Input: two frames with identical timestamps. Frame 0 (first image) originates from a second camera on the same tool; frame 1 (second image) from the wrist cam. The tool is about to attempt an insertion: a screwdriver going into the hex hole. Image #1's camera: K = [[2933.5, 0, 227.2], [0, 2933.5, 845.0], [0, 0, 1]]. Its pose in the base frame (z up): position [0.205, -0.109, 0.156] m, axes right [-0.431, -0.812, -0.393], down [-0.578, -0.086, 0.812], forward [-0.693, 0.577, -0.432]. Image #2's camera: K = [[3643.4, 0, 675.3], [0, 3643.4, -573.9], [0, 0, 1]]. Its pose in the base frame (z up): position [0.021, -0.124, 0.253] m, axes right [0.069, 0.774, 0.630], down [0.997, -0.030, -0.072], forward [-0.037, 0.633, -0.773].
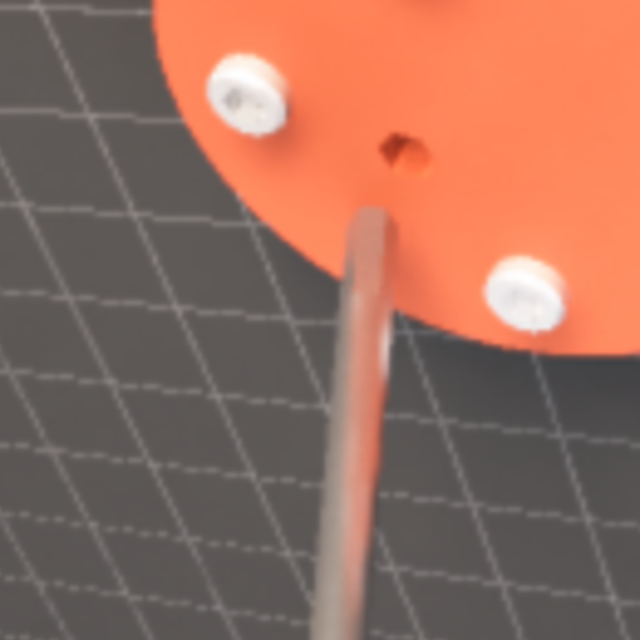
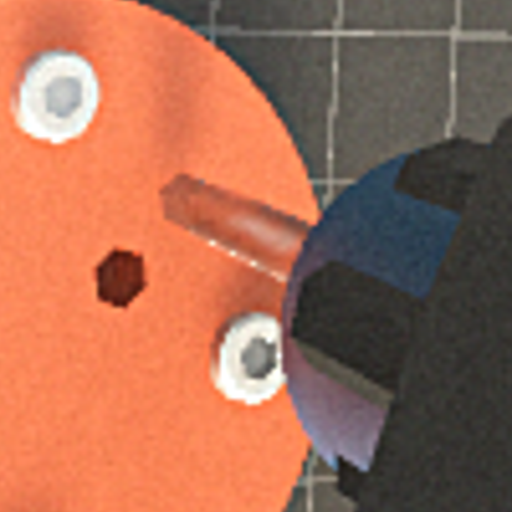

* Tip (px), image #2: [183, 198]
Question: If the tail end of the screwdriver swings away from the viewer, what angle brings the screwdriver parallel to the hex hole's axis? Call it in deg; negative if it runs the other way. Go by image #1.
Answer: 12
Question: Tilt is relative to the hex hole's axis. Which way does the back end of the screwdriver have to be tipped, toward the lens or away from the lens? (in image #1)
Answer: Away from the lens
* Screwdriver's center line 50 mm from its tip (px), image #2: [349, 276]
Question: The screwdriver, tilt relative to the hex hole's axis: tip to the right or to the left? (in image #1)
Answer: Left
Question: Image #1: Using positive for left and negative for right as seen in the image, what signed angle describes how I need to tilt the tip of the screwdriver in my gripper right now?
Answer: -16°
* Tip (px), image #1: [372, 222]
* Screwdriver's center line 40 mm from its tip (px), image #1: [341, 609]
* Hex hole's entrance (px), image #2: [121, 277]
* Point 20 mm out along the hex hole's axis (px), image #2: [264, 307]
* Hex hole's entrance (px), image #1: [406, 155]
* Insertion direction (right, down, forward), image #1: [0.39, -0.81, 0.43]
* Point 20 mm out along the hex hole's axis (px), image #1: [308, 345]
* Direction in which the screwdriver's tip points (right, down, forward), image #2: [-0.34, 0.10, 0.94]
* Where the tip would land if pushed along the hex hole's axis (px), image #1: [380, 207]
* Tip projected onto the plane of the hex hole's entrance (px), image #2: [172, 196]
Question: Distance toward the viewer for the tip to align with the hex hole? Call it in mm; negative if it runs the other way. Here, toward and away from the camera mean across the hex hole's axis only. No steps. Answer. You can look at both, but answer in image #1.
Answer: 7.2
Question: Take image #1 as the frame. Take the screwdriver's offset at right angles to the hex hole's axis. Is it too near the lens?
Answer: No
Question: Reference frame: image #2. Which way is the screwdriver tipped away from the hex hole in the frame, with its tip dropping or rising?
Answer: rising
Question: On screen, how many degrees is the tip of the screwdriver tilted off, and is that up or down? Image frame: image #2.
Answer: 4°, up
